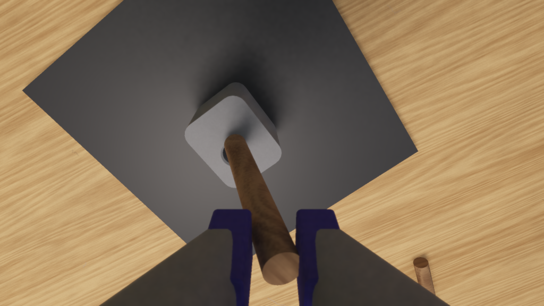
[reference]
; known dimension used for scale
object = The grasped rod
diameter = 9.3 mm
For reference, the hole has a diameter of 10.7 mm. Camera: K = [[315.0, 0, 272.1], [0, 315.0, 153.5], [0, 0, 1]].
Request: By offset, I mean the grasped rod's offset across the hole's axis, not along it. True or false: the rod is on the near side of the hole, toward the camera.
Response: True

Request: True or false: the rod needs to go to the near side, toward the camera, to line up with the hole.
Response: False

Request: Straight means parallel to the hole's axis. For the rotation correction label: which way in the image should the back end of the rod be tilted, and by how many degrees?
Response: Left, 10°
